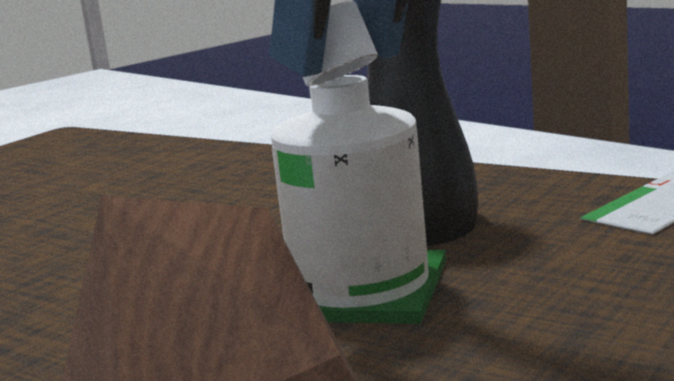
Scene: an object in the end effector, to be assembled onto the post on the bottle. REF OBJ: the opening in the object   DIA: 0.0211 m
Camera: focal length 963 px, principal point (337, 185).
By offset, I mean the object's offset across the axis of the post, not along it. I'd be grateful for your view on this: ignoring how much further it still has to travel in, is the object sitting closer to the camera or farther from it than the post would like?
closer

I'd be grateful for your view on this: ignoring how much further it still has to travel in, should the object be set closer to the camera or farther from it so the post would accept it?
farther

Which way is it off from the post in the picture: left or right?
Right

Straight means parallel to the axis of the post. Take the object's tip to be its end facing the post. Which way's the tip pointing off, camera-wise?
Toward the camera.

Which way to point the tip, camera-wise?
Away from the camera.

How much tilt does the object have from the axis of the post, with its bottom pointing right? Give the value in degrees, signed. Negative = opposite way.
+17

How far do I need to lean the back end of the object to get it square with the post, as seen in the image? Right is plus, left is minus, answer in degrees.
17°
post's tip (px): (338, 81)
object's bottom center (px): (342, 70)
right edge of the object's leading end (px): (378, 56)
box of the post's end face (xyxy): [309, 75, 367, 87]
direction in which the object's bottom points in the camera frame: [0.38, 0.92, -0.04]
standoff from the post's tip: 6.0 mm
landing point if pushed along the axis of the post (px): (344, 89)
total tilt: 25 degrees
